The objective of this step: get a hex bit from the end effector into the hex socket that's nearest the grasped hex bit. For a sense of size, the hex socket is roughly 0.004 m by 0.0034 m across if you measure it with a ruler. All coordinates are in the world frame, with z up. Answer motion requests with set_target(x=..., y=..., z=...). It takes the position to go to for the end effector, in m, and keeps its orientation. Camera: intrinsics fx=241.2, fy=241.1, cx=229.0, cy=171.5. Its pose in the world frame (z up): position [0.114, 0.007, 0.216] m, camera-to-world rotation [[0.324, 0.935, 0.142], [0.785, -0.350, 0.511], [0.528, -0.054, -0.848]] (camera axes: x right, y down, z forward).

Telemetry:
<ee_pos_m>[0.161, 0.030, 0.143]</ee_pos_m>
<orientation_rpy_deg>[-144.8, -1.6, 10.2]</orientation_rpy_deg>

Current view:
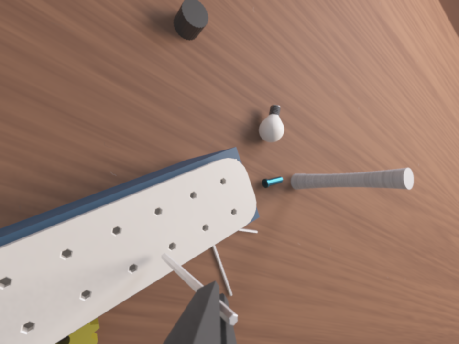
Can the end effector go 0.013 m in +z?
set_target(x=0.161, y=0.030, z=0.156)
